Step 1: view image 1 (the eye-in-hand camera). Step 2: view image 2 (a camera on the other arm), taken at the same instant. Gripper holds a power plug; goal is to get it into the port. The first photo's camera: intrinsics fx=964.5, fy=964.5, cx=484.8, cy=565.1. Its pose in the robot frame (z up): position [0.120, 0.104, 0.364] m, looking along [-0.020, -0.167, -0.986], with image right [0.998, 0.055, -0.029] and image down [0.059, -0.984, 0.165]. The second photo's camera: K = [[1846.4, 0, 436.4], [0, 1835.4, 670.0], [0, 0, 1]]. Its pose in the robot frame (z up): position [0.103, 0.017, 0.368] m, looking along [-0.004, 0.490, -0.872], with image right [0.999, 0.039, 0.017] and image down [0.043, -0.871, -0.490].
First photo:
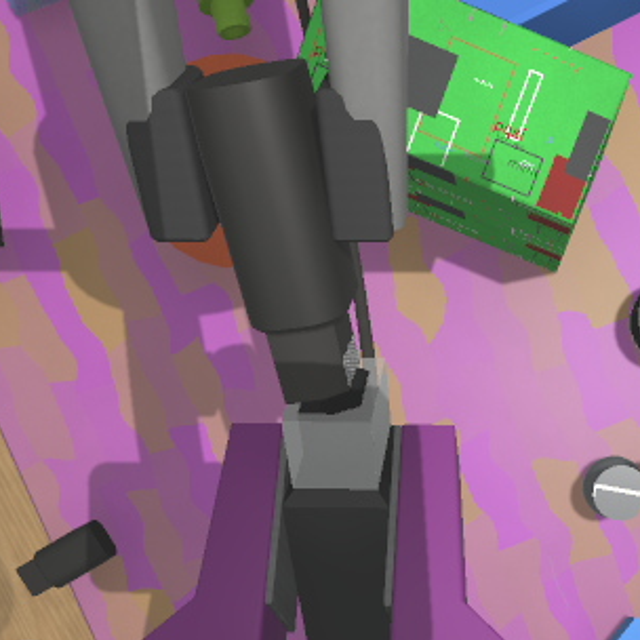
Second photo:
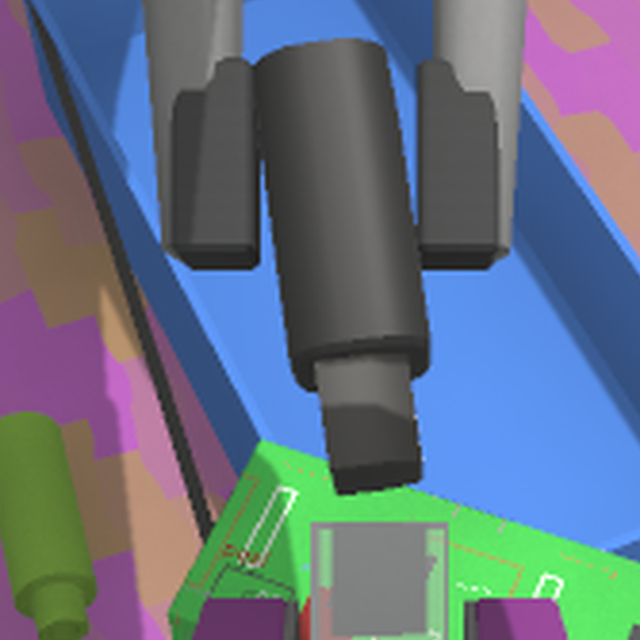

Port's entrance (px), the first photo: (335, 388)
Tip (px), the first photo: (325, 380)
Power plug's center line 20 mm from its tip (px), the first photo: (283, 216)
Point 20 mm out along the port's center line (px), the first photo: (316, 237)
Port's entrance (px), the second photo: (380, 525)
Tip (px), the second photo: (378, 479)
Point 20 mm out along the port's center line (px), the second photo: (380, 290)
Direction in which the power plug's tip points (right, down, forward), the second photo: [0.14, 0.99, -0.07]
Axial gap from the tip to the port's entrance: 3.7 mm
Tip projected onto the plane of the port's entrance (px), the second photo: (378, 523)
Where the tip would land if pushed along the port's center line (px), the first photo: (329, 405)
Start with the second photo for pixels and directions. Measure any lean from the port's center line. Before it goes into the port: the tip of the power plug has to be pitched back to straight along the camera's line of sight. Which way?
Away from the lens
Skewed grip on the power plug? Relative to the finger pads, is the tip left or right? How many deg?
8° right
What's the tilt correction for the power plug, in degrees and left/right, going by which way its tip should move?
8° left
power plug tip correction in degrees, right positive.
-8
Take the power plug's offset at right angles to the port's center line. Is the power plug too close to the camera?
Yes.
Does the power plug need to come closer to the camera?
No.
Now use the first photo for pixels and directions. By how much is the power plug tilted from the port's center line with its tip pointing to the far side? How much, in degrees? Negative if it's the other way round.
-8
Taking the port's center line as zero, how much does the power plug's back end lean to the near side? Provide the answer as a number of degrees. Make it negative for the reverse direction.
-8
